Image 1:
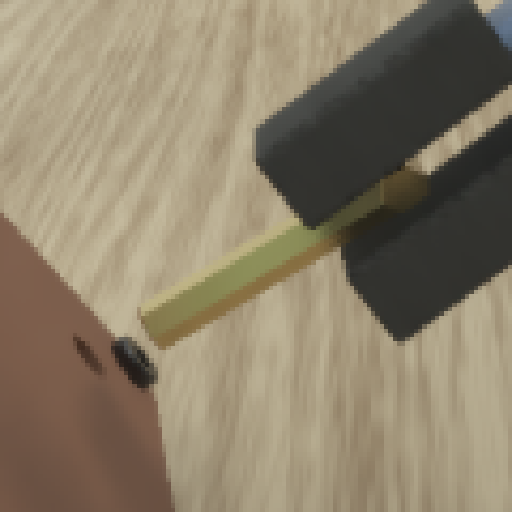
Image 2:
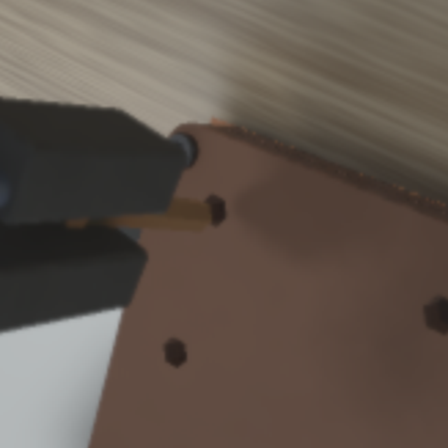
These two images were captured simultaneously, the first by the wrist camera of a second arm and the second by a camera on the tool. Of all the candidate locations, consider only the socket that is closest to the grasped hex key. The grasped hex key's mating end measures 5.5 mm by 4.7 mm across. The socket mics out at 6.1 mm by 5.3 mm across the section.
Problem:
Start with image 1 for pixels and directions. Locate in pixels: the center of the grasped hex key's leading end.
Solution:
(149, 329)
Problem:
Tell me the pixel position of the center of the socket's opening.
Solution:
(89, 356)
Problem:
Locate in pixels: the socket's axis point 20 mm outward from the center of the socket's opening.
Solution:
(236, 246)
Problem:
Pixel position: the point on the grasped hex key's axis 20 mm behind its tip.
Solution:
(311, 234)
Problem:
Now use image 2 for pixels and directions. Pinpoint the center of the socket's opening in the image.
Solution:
(213, 210)
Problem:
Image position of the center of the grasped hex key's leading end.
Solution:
(200, 215)
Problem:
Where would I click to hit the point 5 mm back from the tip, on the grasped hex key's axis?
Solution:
(182, 214)
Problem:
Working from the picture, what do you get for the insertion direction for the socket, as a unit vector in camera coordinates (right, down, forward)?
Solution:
[0.57, -0.07, 0.82]
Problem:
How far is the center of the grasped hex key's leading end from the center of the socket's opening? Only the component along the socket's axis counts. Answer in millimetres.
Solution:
7.6 mm
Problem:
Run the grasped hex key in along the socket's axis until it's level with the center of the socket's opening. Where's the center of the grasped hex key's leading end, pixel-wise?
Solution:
(227, 214)
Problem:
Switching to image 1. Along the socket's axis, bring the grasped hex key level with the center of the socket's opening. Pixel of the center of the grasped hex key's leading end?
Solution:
(92, 371)
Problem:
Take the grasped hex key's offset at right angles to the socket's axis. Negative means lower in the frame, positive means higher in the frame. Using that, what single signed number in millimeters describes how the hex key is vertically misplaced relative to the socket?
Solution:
-1.5 mm
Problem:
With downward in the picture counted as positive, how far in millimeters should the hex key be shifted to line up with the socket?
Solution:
-1.5 mm
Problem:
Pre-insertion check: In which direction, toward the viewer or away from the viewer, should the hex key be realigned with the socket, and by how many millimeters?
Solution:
Away from the viewer, 2.6 mm
